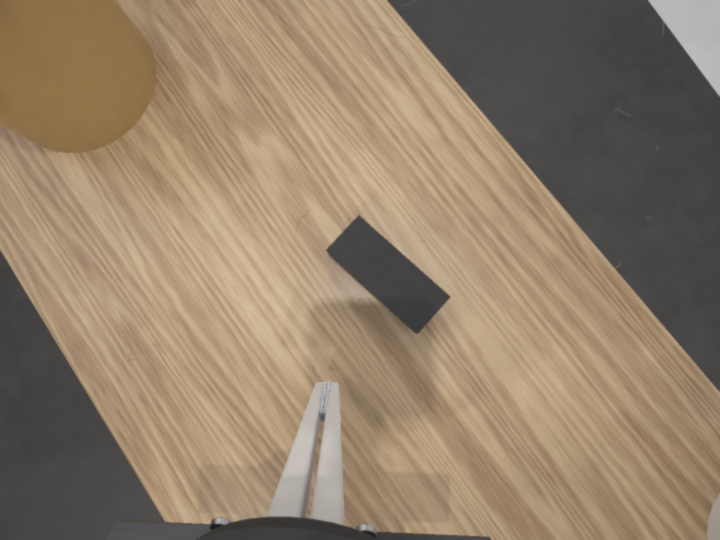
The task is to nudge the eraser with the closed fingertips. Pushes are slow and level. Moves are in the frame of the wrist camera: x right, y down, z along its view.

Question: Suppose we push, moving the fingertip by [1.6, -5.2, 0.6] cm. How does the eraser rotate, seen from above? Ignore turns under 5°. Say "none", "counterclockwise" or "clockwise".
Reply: clockwise
